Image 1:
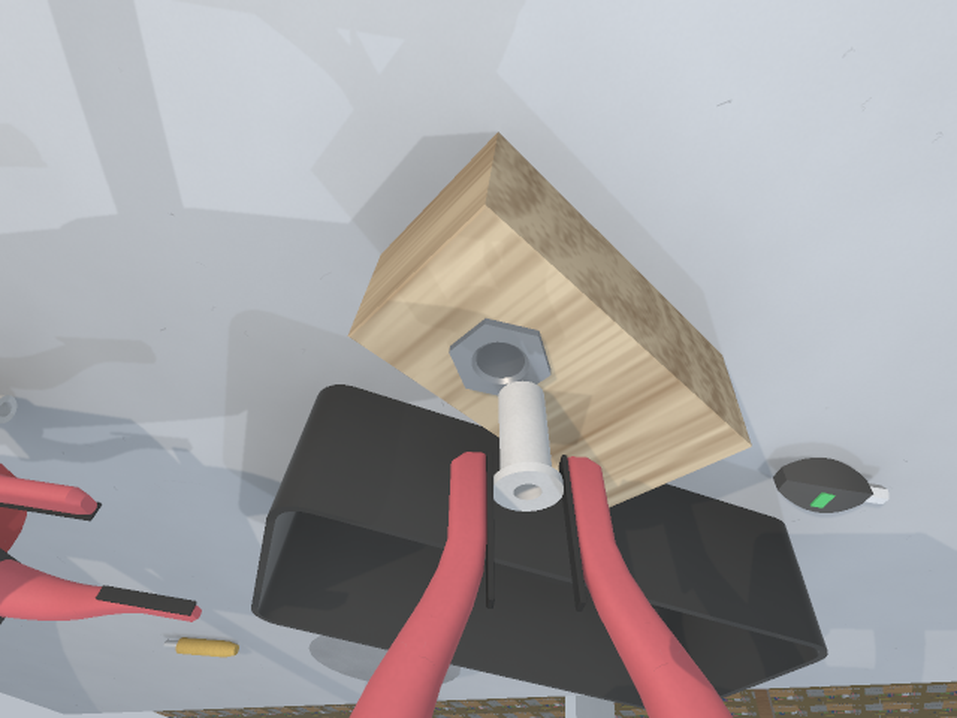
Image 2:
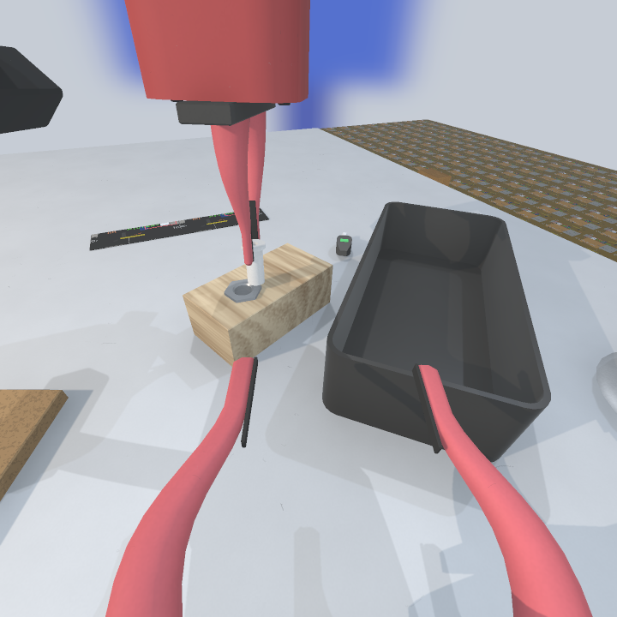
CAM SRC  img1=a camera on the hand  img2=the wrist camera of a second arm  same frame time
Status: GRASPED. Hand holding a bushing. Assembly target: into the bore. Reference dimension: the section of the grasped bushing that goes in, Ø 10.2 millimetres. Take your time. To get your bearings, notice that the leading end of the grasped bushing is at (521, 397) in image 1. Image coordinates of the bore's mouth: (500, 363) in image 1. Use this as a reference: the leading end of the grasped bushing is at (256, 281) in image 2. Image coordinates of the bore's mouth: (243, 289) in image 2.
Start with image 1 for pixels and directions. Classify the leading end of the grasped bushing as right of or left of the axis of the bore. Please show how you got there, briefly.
Leading end at (521, 397), bore at (500, 363)
Gap along the axis ≈ 2.2 mm
Pushed straight in, it lands at (521, 389)
Its miss has a component of 23.2 px right
Scale that way ≈ 4.54 px/mm
Offset = 23.2 / 4.54 = 5.1 mm
So: Right

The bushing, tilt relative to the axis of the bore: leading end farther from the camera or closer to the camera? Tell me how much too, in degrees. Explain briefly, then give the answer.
Leading end at (521, 397)
20 mm back along its center line: (526, 472)
If it were straight, that would be at (517, 471)
The difference has a component of 0.3 px farther from the camera
At about 3.01 px/mm, that's 0.3 / 3.01 = 0.1 mm
Its tail end leans asin(0.1 / 20) = 0° that way
So: 0 degrees

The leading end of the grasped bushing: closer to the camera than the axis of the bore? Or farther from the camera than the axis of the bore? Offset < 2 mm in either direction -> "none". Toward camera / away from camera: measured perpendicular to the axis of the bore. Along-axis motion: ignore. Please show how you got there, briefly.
Image 1: leading end at (521, 397), bore at (500, 363)
Image 2: leading end at (256, 281), bore at (243, 289)
Let g be the gap along the axis, d the offset away from image 1's camera, and s the offset to the right in image 1
s ≈ 5.1 mm
In image 1 it looks 6.9 mm out along the axis: 0.69 g + 0.72 d - 0.02 s = 6.9
In image 2 it looks 3.6 mm out along the axis: 0.81 g - 0.14 d + 0.57 s = 3.6
Solving: g = 2.2 mm, d = 7.6 mm
So: Farther
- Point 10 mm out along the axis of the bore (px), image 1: (496, 397)
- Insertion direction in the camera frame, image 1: [0.10, -0.69, 0.71]
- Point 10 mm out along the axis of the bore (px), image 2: (241, 275)
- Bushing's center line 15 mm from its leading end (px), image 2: (254, 259)
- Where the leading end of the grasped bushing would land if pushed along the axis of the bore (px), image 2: (256, 284)
